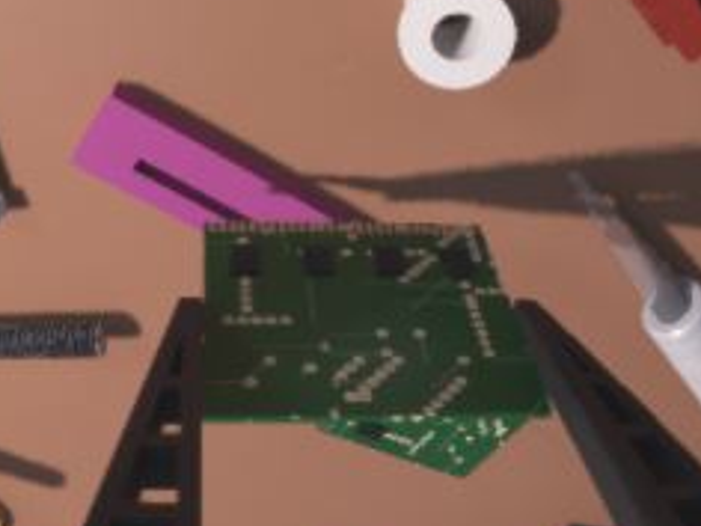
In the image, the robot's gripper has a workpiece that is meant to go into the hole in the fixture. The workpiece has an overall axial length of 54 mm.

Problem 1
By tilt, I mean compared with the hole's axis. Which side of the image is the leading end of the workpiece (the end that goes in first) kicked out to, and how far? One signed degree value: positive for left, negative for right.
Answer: 5.6°
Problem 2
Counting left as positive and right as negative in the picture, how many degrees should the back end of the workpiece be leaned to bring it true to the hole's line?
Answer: 5.6°
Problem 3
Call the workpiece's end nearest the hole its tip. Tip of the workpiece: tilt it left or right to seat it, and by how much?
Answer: Right by 5.6°
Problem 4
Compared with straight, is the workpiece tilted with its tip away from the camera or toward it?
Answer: It's tilted with its tip away from the camera.
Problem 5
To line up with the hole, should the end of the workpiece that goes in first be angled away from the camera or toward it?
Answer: toward
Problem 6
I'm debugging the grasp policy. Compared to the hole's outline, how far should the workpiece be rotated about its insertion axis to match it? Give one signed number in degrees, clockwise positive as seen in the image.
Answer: 31.2°
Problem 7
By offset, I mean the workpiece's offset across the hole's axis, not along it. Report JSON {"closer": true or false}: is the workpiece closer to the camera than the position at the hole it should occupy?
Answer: {"closer": true}
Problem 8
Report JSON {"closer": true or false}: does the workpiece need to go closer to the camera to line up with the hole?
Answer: {"closer": false}
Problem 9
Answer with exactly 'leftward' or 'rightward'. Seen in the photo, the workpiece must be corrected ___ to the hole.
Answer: leftward
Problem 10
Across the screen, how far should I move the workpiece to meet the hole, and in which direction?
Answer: 20.1 mm to the left
